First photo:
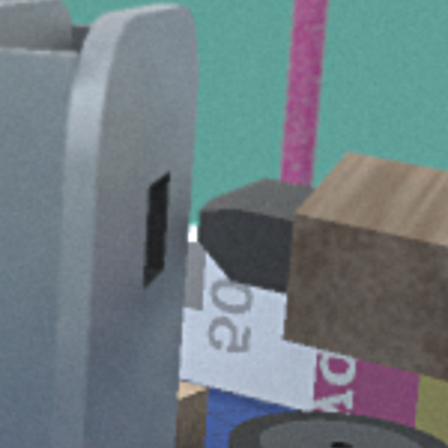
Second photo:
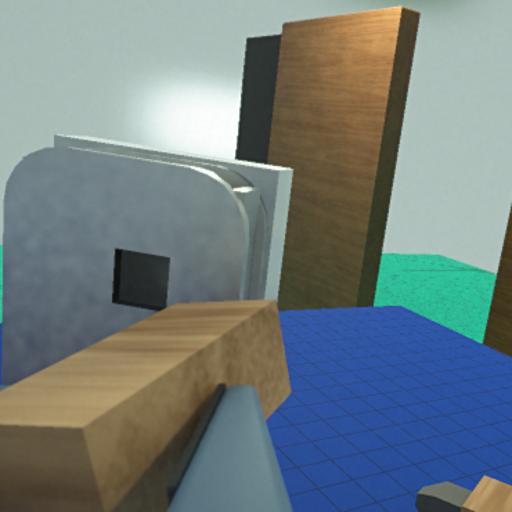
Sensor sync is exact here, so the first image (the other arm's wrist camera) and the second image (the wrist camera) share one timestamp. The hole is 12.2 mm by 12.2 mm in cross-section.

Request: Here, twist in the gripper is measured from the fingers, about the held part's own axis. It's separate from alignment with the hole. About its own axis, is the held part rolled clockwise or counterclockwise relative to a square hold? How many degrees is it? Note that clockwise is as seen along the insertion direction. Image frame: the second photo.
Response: 7° counterclockwise

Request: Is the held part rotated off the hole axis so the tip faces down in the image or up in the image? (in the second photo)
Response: Up

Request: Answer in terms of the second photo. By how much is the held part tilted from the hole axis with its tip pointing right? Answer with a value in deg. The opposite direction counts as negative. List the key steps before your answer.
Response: Tip at [269, 321]
50 mm back along its center line: [108, 437]
If it were straight, that would be at [174, 423]
The difference has a component of 71.4 px left
At about 7.21 px/mm, that's 71.4 / 7.21 = 9.9 mm
Its rear end leans asin(9.9 / 50) = 11° that way, so its tip points right
Final answer: 11

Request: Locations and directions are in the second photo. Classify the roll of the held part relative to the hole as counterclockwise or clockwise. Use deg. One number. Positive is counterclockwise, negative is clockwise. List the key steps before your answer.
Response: Across its tip, its midline runs from [268, 311] to [271, 330]
Matched to the hole, that would run from [270, 311] to [269, 330]
So it's rolled about 15° counterclockwise
Final answer: 15

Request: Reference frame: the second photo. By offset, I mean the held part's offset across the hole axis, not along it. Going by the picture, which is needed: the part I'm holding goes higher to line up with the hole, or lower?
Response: higher
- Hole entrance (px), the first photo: [156, 229]
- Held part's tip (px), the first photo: [204, 219]
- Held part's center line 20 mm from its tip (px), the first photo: [347, 251]
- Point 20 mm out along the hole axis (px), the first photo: [329, 245]
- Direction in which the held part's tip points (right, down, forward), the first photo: [-0.88, -0.24, 0.41]
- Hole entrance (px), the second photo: [140, 280]
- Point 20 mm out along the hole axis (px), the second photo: [90, 302]
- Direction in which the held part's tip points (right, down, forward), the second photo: [0.30, -0.27, 0.92]
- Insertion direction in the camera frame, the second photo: [0.10, -0.22, 0.97]
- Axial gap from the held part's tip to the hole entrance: 0.7 mm
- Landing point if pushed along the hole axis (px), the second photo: [270, 320]
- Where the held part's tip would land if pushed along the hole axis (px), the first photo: [199, 219]

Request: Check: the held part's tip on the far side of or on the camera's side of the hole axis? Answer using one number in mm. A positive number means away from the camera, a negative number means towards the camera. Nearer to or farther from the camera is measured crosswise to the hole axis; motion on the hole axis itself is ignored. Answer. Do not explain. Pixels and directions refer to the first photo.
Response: 29.2

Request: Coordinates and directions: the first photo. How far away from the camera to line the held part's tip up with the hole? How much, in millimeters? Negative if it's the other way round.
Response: -29.2

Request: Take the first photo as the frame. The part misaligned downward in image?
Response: No
